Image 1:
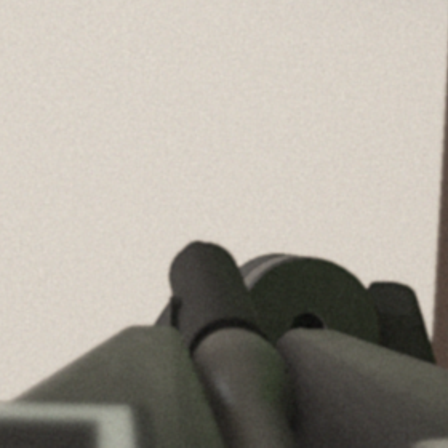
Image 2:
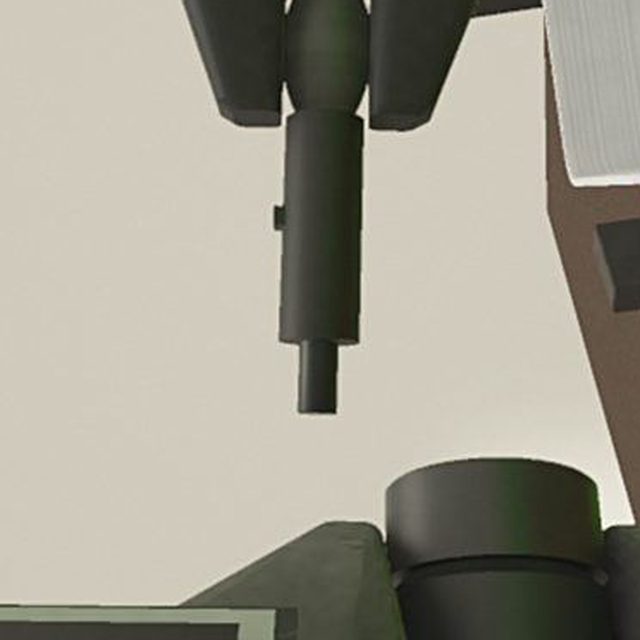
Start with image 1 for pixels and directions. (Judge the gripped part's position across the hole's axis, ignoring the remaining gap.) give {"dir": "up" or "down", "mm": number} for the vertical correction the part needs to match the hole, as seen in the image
{"dir": "down", "mm": 9}
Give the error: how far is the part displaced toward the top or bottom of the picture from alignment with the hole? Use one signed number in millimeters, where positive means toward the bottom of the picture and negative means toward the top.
-9 mm
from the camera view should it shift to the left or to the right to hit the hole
to the right
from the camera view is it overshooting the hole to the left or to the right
to the left
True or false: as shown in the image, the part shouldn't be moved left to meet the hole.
True
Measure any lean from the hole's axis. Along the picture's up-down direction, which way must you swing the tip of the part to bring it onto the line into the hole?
Downward
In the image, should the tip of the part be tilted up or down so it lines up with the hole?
down
